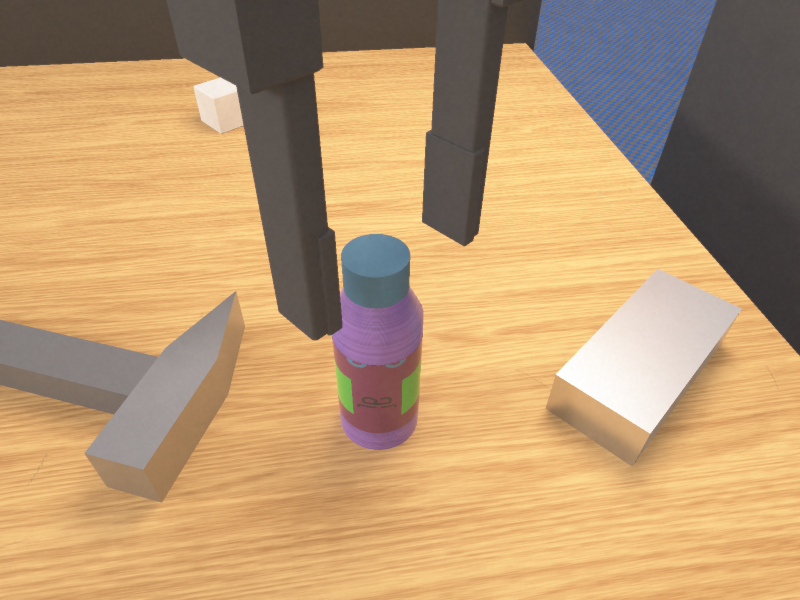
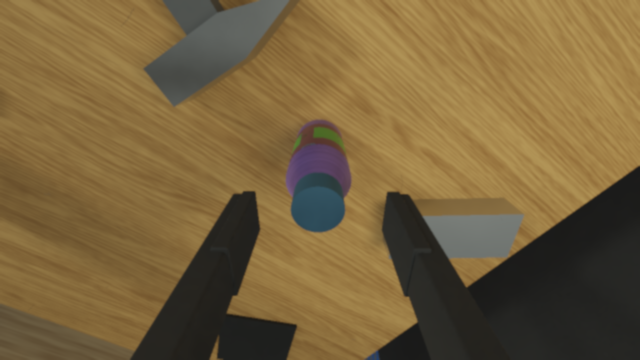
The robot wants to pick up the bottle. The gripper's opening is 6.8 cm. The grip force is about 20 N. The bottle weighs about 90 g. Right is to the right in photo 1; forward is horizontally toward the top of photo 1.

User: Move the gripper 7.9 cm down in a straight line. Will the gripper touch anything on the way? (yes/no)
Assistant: no
